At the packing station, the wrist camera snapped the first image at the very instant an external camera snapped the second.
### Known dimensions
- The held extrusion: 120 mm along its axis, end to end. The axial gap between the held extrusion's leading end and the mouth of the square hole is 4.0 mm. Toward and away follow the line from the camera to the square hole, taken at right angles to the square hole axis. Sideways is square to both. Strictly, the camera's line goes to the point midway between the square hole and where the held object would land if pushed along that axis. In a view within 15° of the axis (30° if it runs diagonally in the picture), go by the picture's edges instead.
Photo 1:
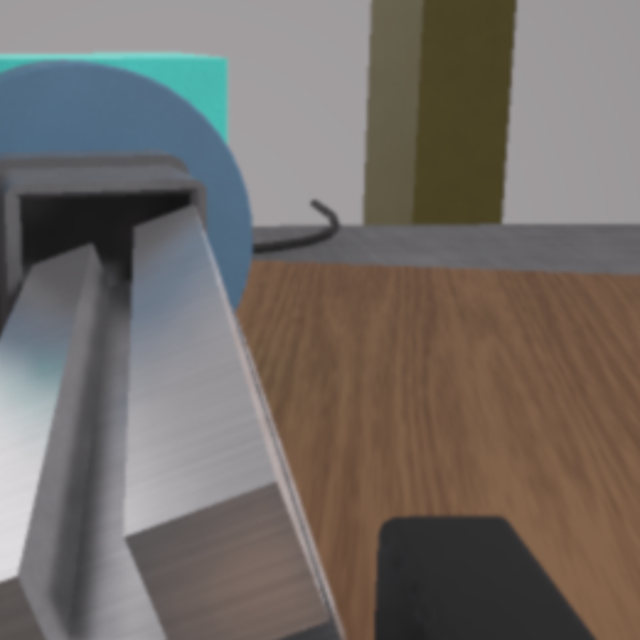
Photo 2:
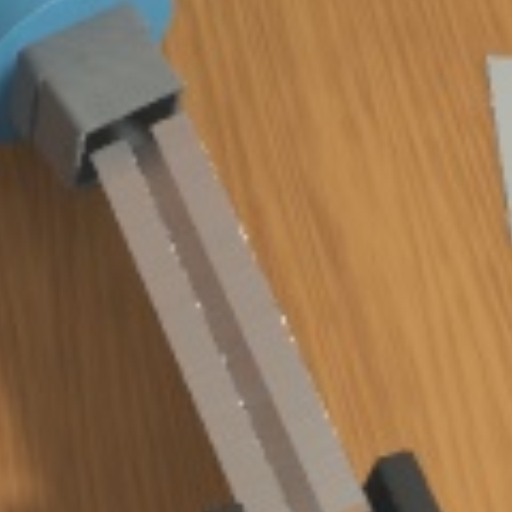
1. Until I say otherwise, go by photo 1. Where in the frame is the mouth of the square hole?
(108, 281)
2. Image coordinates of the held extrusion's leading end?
(144, 313)
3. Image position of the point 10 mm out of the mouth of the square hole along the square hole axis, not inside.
(118, 294)
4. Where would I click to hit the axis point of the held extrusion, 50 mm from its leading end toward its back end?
(145, 408)
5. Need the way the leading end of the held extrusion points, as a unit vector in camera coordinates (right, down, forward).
[-0.03, -0.21, 0.98]
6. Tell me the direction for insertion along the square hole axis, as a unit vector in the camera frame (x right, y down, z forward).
[-0.22, -0.21, 0.95]
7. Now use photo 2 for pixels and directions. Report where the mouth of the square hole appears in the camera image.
(127, 141)
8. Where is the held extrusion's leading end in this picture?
(149, 153)
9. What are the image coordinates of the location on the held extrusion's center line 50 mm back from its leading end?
(215, 302)
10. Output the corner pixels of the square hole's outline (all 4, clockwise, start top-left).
(87, 134), (178, 91), (165, 147), (77, 190)
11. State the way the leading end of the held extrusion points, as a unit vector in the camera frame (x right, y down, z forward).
[-0.31, -0.75, 0.58]
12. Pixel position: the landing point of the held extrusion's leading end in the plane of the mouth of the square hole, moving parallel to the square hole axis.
(141, 143)
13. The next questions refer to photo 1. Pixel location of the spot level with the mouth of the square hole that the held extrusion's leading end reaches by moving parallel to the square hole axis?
(139, 307)
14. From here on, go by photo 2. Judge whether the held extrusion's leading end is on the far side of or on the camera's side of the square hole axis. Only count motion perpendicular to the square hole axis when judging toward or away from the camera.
far side
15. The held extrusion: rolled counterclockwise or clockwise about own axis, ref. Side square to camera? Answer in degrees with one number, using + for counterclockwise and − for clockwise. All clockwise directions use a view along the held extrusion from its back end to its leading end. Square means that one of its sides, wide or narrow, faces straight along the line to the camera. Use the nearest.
+2
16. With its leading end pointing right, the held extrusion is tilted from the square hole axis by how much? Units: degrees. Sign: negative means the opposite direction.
+10
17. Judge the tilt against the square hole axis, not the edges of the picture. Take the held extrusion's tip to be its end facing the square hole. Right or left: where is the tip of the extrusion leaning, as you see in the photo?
right
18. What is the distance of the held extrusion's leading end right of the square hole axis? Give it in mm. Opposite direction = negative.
+3
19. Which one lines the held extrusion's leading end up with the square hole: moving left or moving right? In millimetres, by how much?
left, 3 mm
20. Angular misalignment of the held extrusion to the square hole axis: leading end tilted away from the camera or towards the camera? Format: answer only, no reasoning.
away
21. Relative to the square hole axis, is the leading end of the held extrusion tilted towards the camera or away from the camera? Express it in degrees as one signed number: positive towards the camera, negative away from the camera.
-5
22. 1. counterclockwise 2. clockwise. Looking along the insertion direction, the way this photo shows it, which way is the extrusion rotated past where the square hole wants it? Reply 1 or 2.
1
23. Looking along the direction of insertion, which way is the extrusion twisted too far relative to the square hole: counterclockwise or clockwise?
counterclockwise
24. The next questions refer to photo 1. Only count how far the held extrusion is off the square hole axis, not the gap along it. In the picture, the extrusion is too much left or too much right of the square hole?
Too much right
